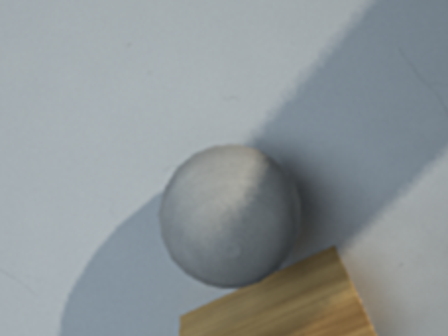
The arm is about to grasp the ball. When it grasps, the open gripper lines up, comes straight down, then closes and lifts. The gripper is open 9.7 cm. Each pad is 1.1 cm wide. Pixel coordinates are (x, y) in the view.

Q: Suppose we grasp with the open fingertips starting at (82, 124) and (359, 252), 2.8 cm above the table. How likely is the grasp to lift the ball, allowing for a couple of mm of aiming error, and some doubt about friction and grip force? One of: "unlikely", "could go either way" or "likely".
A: likely
